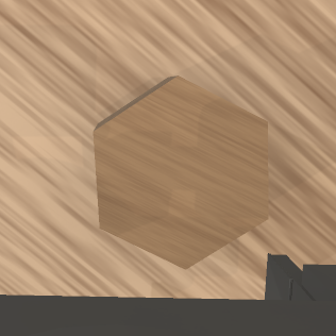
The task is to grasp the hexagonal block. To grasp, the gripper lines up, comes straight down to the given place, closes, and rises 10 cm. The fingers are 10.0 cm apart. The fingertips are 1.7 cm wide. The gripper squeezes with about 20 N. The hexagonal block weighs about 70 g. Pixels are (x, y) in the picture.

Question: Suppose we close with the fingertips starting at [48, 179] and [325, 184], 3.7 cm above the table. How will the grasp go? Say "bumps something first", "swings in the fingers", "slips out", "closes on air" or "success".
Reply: closes on air
